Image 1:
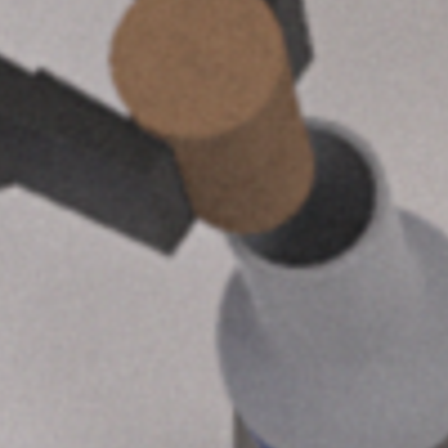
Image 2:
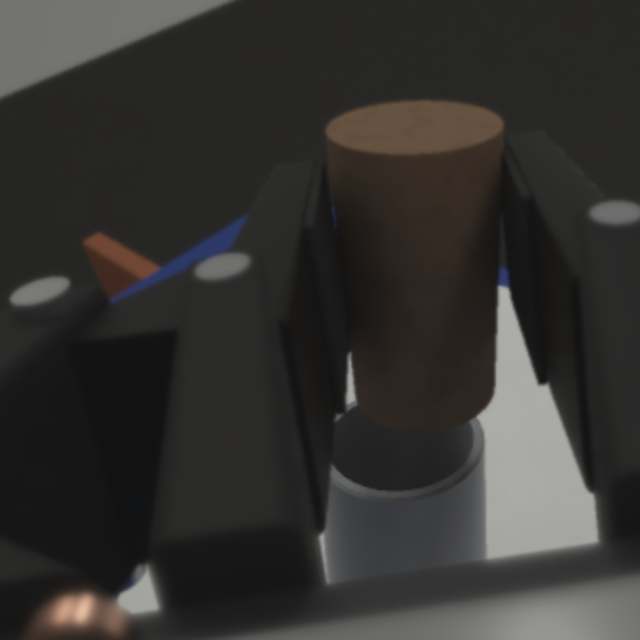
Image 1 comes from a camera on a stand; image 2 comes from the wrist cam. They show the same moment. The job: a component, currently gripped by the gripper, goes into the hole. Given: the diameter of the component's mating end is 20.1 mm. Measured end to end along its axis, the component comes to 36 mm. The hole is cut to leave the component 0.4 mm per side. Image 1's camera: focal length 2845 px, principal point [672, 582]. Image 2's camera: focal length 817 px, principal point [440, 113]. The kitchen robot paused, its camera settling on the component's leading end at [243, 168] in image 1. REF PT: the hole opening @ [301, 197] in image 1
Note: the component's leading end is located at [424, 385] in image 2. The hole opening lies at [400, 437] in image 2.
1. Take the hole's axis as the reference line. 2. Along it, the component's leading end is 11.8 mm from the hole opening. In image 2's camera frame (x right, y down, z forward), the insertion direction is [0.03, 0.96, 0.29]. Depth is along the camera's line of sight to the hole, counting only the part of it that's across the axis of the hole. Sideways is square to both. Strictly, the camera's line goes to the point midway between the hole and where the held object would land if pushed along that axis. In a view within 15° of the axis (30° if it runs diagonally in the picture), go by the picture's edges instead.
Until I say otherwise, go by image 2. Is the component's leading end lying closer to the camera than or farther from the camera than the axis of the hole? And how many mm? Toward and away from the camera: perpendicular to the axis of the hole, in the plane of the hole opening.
Closer, 4.9 mm
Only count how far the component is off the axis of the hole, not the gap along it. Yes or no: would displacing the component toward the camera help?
No
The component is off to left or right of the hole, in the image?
Right
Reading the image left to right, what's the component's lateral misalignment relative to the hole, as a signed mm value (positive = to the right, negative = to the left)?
+3.6 mm
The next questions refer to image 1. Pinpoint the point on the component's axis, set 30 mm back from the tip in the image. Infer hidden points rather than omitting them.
[205, 77]
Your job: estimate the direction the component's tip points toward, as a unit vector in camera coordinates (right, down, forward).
[0.01, 0.23, 0.97]
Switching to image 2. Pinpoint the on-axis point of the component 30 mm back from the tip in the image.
[416, 175]
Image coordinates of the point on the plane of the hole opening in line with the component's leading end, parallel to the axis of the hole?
[427, 459]
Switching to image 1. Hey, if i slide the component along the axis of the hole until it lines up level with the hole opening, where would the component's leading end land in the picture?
[257, 200]
